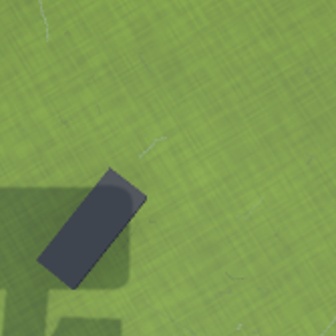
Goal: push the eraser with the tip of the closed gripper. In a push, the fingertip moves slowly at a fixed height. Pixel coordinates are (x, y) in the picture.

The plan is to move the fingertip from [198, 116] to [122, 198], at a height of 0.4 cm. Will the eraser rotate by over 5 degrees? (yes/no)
no
